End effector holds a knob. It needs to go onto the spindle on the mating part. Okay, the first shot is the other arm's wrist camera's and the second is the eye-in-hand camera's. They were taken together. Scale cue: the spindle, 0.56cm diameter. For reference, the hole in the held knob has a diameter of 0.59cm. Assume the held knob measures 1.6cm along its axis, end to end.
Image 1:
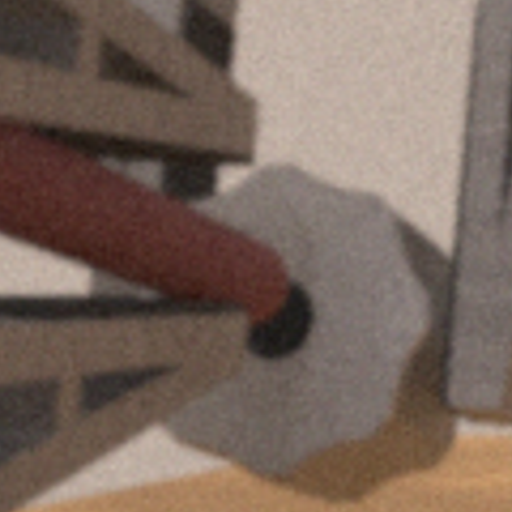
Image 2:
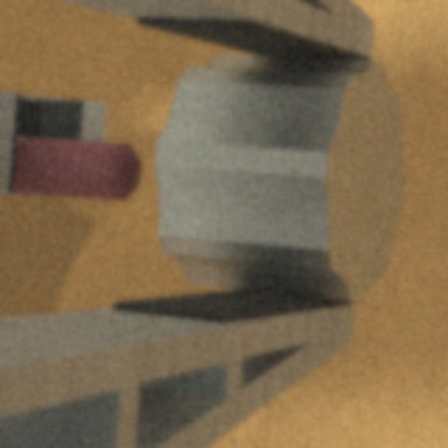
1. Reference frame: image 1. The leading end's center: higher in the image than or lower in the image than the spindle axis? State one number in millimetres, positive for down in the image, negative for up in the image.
1.6

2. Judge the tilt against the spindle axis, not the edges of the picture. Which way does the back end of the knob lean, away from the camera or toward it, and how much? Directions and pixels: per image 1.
Toward the camera, 2 degrees.

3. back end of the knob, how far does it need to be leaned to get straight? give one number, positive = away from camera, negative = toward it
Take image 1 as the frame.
+2°

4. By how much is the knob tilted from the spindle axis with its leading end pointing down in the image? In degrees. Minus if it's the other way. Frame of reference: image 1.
-3

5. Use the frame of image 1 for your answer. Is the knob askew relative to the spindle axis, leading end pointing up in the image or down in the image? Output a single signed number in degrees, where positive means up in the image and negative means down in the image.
3

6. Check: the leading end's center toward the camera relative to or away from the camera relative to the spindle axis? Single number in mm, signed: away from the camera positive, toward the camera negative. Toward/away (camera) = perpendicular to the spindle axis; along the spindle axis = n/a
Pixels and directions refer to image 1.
0.3
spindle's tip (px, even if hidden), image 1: [252, 283]
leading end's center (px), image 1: [274, 317]
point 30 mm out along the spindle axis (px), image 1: [375, 336]
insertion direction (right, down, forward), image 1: [-0.34, -0.23, -0.91]
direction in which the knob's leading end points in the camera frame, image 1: [-0.35, -0.28, -0.89]
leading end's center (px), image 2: [206, 168]
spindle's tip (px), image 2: [131, 172]
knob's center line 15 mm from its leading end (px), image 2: [354, 179]
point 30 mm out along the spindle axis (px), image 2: [423, 190]
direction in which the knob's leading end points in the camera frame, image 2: [-0.93, -0.03, 0.38]
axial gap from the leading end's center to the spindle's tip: 7.4 mm
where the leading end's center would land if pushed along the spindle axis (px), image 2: [139, 164]
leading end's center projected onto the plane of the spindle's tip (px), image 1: [238, 303]

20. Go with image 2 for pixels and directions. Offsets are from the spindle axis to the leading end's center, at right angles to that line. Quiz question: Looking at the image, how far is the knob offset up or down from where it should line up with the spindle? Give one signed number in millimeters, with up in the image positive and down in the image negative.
+0.8 mm

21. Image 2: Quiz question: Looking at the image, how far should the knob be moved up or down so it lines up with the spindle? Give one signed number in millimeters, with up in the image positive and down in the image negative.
-0.8 mm

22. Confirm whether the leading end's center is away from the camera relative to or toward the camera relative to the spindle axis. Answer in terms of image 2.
away
